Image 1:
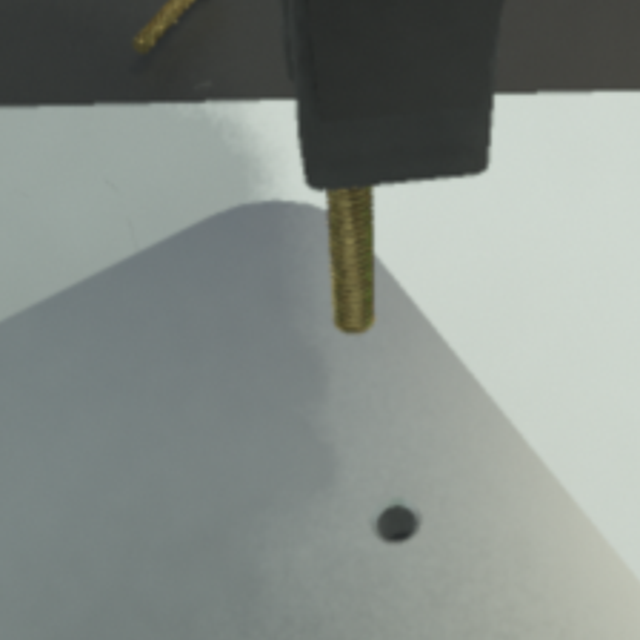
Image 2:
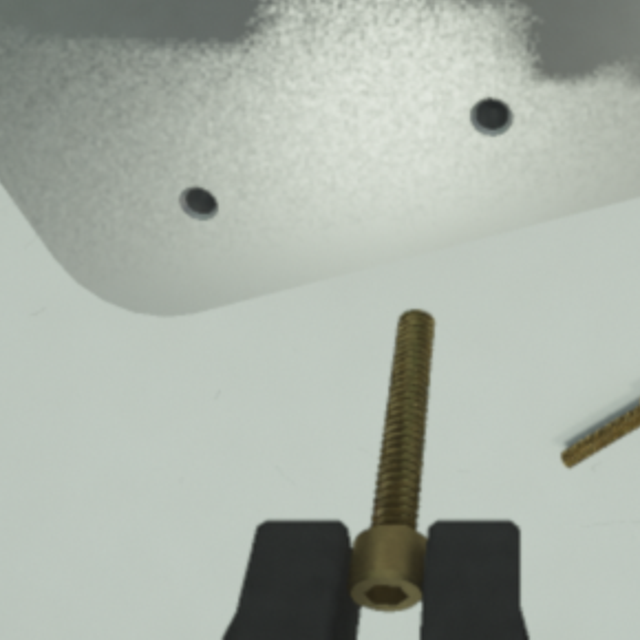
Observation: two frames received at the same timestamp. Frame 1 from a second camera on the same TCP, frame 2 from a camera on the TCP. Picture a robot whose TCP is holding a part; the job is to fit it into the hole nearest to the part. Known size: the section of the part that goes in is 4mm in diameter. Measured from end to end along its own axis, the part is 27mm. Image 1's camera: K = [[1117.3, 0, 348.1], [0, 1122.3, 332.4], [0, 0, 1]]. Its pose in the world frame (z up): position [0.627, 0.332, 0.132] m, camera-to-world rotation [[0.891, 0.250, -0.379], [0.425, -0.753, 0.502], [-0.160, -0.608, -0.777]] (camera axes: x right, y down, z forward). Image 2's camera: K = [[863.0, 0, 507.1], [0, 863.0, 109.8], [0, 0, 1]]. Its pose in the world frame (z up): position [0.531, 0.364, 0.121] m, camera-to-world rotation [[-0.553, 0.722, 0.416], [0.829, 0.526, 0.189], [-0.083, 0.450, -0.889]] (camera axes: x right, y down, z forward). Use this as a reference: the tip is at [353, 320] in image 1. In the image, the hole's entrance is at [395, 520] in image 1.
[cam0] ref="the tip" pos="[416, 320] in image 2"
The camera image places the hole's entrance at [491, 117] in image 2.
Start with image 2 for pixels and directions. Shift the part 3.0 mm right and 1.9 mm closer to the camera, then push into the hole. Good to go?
No. Tilt the part's tail end 6° left and 7° closer to the camera, pivoting on its tip. Then make that move, and slide it straight in.
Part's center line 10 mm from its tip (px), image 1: [351, 237]
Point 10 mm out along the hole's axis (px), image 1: [384, 479]
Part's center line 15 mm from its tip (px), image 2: [402, 452]
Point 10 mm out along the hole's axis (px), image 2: [484, 150]
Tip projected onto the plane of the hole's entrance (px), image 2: [469, 123]
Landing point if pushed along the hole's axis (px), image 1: [409, 542]
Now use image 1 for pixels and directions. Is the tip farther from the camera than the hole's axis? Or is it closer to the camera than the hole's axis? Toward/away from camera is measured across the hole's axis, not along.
Closer
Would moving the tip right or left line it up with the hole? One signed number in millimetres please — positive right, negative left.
-1.0
